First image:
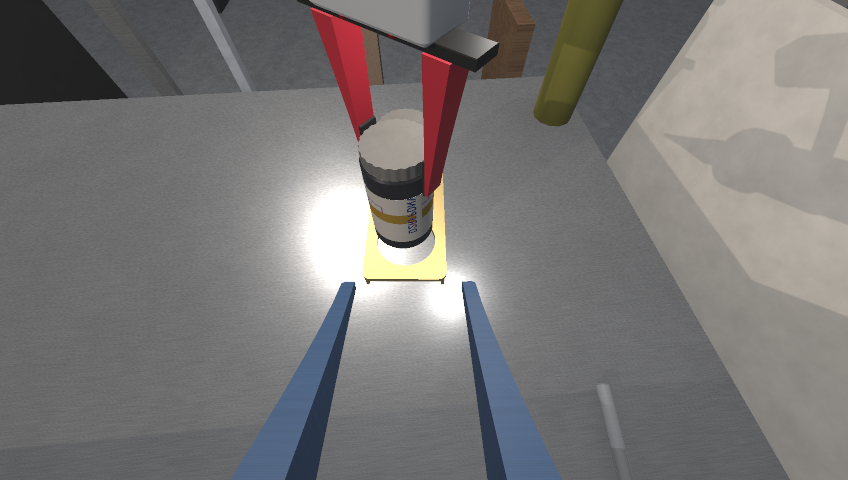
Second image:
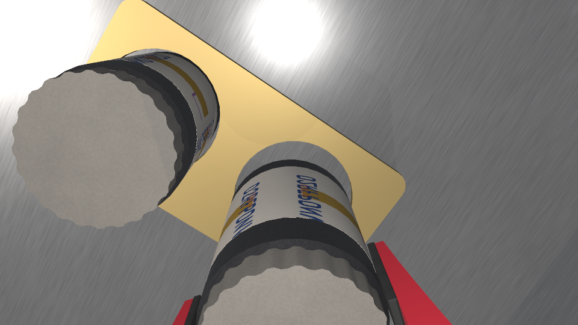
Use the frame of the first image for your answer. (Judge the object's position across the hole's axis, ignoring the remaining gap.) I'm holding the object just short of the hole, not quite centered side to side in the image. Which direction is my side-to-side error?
Leftward.
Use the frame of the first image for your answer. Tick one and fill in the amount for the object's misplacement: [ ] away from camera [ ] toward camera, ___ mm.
Away from camera, 2 mm
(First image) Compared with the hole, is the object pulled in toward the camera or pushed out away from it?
Pushed out
